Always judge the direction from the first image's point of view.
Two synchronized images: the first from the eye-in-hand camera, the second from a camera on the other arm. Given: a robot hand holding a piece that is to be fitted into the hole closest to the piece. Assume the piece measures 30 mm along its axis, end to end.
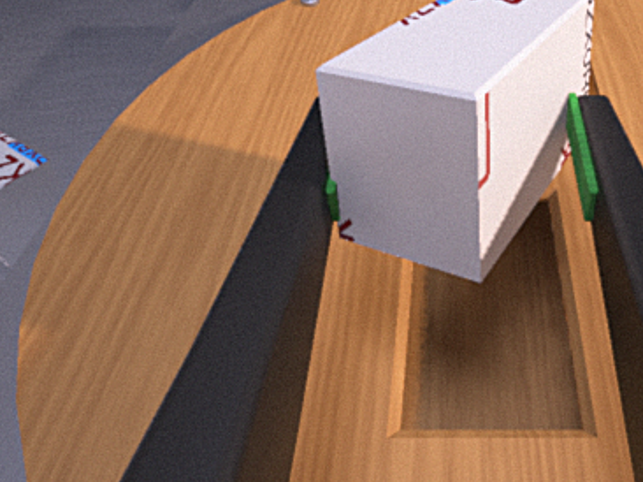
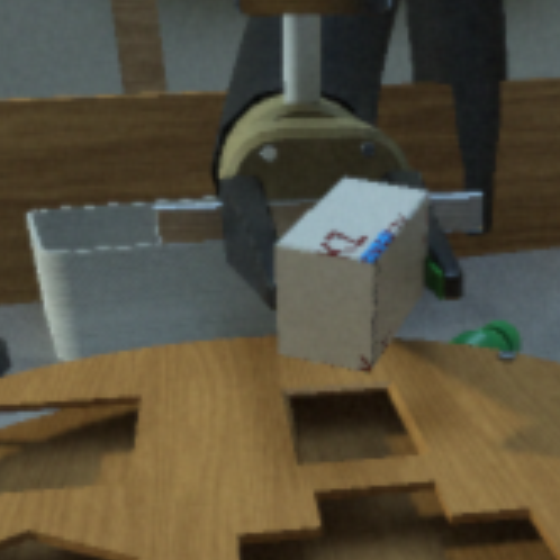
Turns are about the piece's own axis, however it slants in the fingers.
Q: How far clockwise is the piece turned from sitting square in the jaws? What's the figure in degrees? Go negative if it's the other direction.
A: 27
